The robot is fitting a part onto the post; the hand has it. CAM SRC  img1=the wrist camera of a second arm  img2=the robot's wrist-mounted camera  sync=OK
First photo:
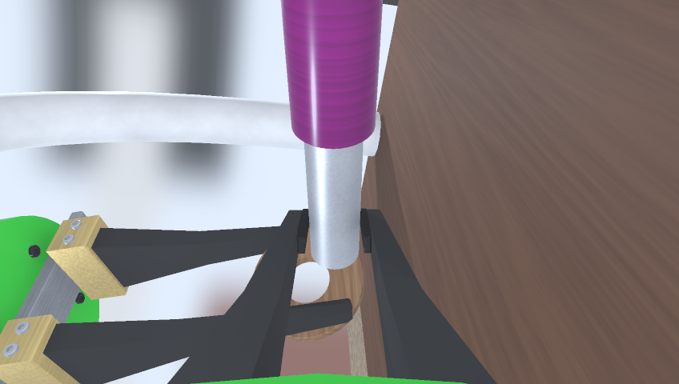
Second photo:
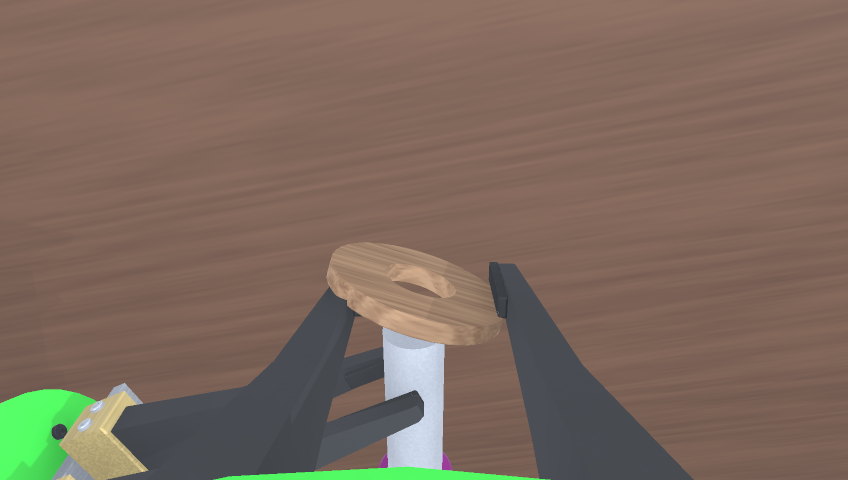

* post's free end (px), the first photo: (335, 250)
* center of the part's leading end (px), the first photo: (306, 279)
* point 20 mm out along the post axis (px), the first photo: (335, 285)
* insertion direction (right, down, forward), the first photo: [0.00, -0.74, -0.68]
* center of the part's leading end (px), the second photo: (414, 297)
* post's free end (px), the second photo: (413, 329)
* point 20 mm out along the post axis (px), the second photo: (412, 263)
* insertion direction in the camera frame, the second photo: [0.00, 0.89, 0.46]
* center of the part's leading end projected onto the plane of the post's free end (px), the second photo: (415, 355)
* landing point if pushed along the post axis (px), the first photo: (304, 249)
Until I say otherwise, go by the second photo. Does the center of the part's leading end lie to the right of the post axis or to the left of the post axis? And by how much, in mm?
0 mm
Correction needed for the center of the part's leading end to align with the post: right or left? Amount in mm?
0 mm
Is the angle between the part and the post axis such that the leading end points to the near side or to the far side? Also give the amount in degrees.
near side, 10.1 degrees
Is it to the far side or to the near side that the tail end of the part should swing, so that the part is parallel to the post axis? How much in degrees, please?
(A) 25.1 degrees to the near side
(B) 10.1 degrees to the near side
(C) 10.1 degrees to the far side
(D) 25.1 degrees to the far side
B
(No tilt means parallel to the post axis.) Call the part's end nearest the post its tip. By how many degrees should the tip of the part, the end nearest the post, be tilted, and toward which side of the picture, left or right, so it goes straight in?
17.9° to the right
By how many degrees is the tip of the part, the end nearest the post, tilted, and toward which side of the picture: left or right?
17.9° to the left
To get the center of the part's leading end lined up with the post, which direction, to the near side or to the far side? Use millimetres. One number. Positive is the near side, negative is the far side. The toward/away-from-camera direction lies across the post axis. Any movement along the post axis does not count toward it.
-11
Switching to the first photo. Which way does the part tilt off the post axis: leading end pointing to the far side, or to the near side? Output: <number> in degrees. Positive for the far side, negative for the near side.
-17.5
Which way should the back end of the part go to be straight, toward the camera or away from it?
Toward the camera, by 17.5°.
